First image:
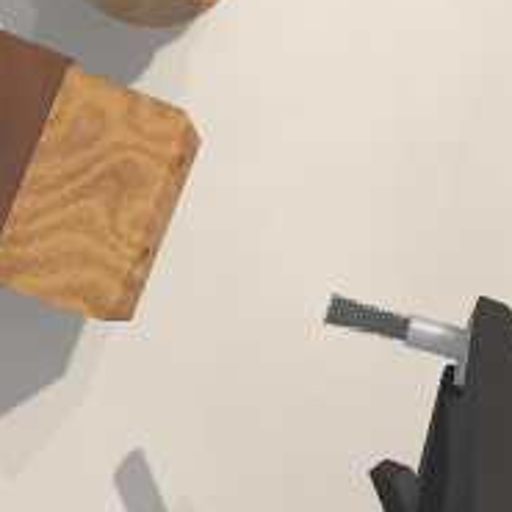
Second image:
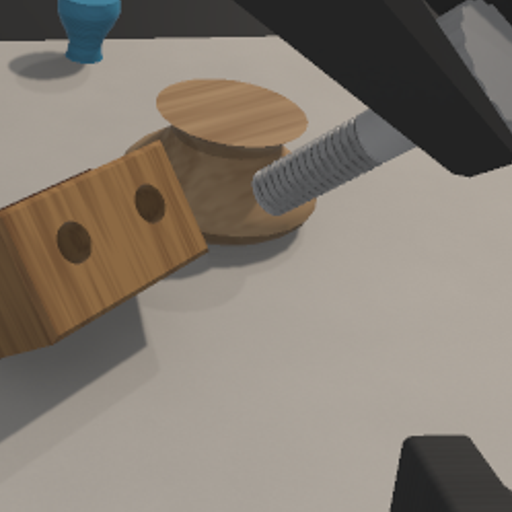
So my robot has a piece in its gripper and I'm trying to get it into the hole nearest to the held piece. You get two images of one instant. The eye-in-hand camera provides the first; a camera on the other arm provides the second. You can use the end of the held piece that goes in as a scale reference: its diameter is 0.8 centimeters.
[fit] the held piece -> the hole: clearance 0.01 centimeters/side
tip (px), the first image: (328, 308)
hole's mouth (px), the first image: (141, 264)
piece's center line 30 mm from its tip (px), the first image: (451, 341)
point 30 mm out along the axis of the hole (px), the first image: (272, 311)
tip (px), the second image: (268, 193)
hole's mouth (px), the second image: (74, 242)
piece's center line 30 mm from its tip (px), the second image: (439, 102)
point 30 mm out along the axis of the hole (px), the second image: (185, 198)
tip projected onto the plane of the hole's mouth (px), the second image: (103, 253)
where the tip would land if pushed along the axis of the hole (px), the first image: (153, 243)

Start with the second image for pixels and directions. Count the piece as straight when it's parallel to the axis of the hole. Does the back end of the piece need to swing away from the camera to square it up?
No

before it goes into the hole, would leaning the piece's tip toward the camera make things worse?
yes

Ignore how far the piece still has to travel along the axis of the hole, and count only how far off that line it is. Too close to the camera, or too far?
Too far.

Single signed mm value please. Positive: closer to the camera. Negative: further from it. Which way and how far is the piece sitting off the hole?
-6

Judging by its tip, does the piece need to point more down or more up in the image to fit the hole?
up
